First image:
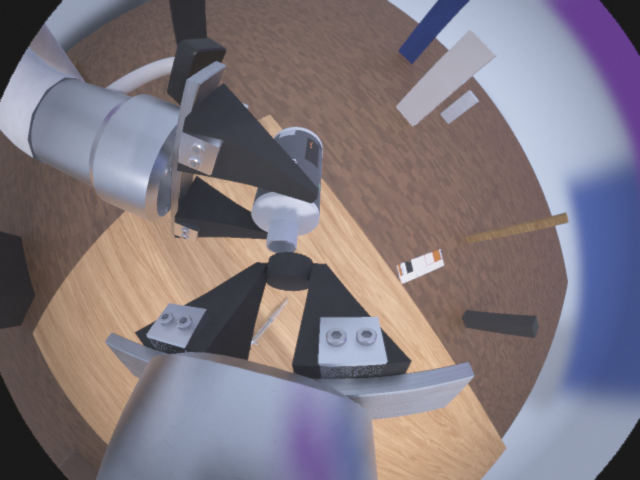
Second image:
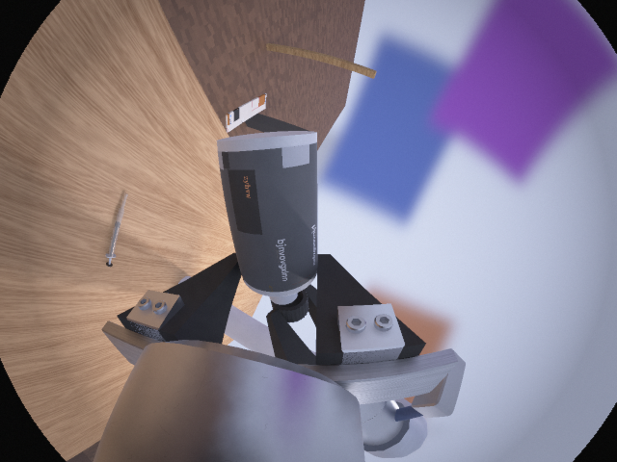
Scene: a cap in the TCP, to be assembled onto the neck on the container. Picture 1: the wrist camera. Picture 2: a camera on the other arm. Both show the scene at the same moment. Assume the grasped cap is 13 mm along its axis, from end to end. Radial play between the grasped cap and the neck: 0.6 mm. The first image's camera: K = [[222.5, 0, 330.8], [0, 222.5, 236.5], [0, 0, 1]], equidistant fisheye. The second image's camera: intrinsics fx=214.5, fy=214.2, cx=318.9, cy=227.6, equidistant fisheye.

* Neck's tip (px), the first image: (281, 247)
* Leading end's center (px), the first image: (290, 262)
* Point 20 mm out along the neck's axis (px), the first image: (277, 281)
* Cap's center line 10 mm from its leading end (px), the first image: (289, 279)
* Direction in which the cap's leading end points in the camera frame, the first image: [-0.02, -0.85, 0.53]
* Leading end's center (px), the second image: (288, 296)
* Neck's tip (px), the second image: (283, 294)
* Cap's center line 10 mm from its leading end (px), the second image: (290, 306)
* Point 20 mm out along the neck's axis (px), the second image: (286, 314)
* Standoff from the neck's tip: 8 mm
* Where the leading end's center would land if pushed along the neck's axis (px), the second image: (287, 287)
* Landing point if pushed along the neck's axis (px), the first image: (291, 249)
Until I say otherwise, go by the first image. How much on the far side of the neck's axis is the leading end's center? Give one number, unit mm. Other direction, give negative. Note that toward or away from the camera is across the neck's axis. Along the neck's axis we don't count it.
0
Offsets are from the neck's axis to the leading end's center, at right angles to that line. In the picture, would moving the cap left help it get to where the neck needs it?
Yes
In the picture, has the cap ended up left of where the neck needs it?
No
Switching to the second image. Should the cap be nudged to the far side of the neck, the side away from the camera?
No
